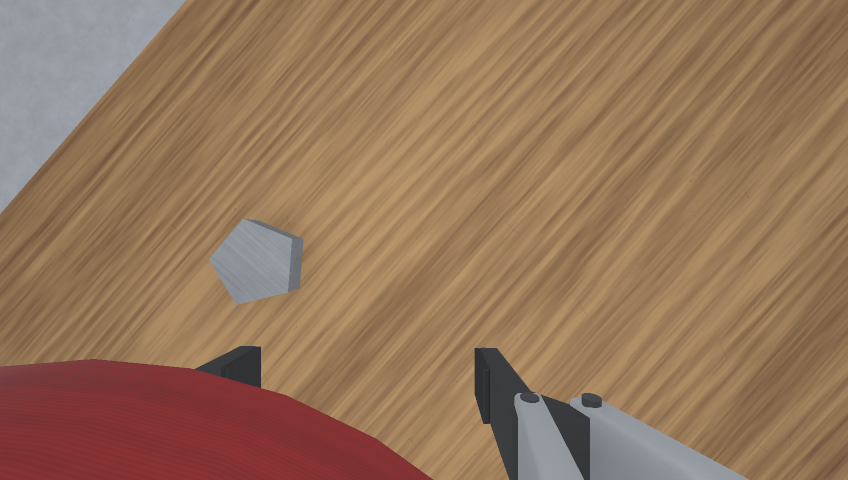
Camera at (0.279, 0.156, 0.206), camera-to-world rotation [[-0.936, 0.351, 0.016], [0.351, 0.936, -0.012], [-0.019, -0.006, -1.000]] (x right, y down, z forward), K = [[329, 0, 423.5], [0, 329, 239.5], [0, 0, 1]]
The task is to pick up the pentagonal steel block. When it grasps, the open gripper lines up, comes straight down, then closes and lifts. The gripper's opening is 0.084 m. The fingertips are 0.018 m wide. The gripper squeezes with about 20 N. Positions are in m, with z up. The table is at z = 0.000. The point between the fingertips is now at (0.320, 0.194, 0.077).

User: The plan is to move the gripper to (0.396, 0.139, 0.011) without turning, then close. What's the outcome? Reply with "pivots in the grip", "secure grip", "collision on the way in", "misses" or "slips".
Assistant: secure grip

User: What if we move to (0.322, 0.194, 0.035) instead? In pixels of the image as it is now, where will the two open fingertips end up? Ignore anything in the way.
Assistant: (298, 339) and (458, 340)

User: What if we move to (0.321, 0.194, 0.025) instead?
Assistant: (307, 333) and (459, 334)

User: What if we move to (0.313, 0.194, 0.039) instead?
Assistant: (312, 335) and (476, 336)

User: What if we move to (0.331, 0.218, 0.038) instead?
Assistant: (296, 390) and (460, 392)

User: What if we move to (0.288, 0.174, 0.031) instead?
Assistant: (347, 279) and (504, 279)

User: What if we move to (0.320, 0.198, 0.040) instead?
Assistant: (301, 346) and (466, 347)
